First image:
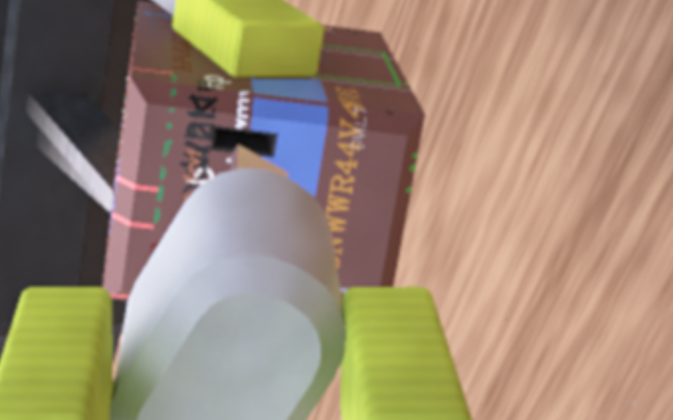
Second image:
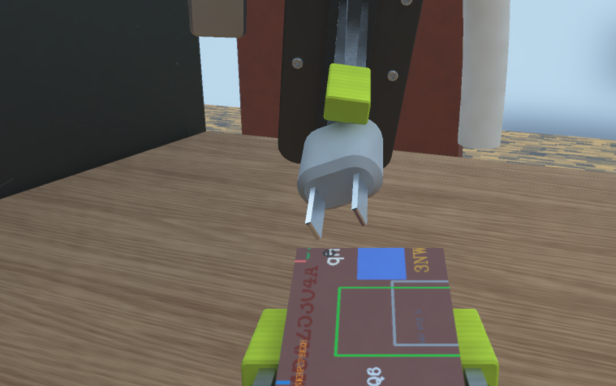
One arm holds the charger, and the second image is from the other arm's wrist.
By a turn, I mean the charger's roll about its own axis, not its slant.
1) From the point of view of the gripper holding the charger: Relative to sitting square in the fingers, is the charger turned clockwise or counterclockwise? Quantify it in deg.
30.3° clockwise
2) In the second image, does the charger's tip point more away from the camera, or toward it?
toward
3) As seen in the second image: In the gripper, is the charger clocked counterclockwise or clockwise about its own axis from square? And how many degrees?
30.3° counterclockwise
